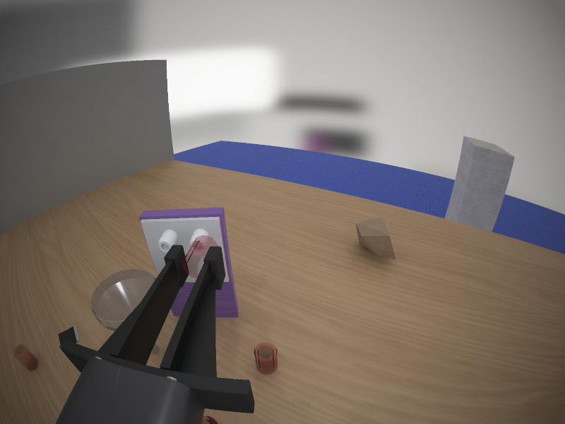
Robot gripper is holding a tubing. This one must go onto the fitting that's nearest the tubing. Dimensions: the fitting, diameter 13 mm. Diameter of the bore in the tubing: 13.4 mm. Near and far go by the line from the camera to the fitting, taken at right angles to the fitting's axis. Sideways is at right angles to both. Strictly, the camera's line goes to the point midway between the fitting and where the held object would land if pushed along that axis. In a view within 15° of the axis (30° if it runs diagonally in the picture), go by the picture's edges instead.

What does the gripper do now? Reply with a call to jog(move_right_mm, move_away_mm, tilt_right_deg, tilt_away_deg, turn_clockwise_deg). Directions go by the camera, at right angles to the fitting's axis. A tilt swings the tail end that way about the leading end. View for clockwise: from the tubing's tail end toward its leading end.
jog(-6.1, 3.5, 6, 1, 0)
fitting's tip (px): [197, 246]
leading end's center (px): [205, 246]
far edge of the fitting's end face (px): [195, 251]
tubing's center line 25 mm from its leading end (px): [196, 266]
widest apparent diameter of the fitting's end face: 13 px
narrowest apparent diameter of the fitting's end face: 11 px
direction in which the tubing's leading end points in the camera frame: [0.00, -0.40, 0.92]
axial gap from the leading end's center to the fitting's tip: 1.1 mm
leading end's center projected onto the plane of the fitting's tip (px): [206, 245]
